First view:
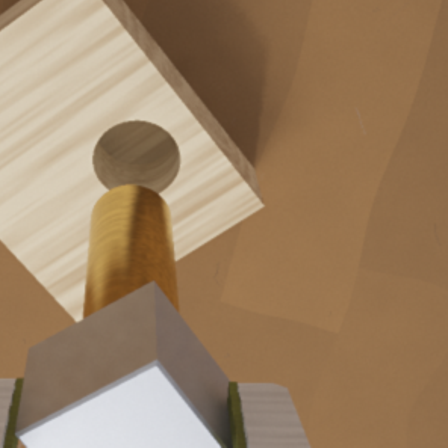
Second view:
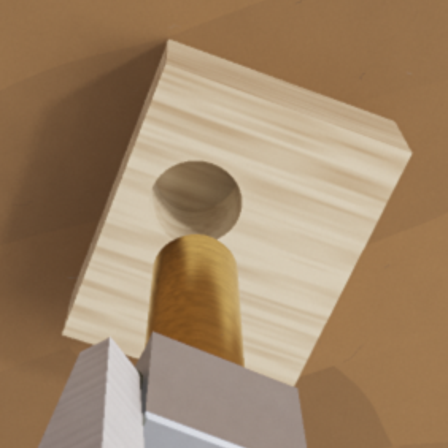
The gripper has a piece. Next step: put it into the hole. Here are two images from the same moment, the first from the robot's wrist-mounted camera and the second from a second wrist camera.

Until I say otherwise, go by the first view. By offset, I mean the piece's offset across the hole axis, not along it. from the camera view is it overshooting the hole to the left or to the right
to the left
